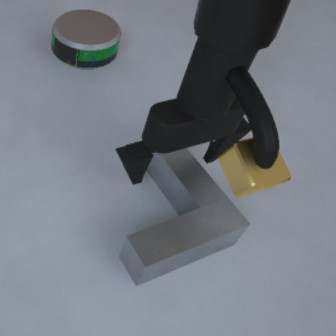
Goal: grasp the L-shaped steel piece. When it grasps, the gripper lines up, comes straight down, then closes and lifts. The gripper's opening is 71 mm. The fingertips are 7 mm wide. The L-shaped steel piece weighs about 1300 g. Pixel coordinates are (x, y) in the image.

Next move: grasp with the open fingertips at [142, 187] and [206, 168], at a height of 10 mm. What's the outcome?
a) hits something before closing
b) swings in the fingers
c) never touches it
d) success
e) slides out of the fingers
b
